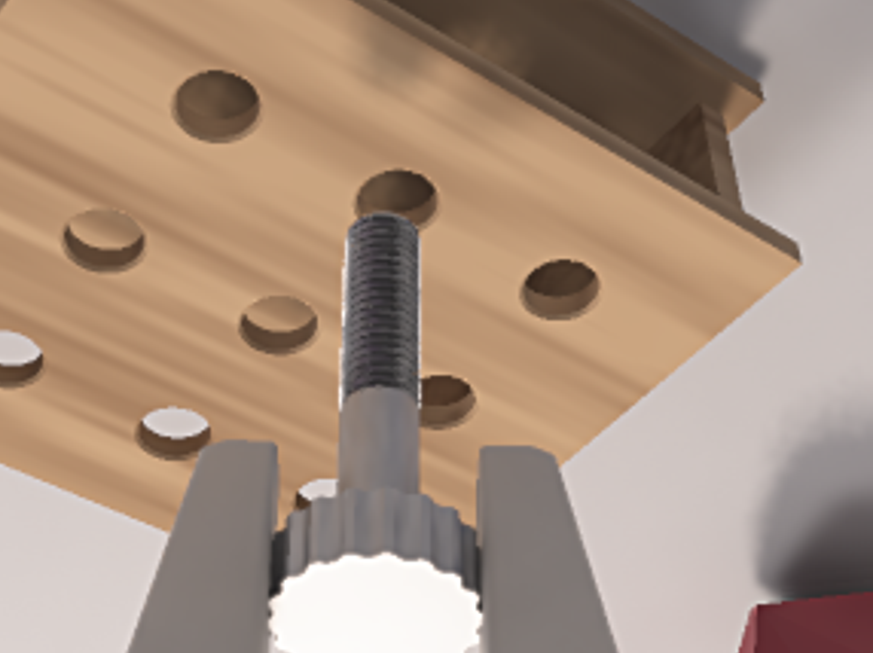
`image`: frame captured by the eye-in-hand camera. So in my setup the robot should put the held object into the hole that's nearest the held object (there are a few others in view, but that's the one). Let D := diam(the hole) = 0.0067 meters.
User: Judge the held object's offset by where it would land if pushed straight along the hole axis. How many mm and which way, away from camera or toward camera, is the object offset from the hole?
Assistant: 4.7 mm toward the camera.

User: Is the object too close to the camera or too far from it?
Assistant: Too close

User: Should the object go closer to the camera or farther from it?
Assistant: Farther

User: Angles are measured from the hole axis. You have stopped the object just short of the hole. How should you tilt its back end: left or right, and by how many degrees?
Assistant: Right, 2°

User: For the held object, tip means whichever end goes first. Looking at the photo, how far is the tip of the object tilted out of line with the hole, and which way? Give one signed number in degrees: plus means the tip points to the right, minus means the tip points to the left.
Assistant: 2°

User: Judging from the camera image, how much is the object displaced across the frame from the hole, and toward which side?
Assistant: 1.3 mm toward the left
